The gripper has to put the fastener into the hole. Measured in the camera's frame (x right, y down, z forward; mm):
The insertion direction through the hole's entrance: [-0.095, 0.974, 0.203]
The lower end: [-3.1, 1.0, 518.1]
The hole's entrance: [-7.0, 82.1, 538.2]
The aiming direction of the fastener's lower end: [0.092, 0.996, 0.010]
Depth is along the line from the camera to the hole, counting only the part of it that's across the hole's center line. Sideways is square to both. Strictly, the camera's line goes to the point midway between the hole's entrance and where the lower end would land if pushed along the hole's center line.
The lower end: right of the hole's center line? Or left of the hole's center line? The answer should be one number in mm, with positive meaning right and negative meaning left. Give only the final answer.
-4
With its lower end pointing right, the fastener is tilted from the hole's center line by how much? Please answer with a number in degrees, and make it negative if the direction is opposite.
10.8
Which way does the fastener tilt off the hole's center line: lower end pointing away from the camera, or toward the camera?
Toward
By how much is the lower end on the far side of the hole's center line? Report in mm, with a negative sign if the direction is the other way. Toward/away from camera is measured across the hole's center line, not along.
-3
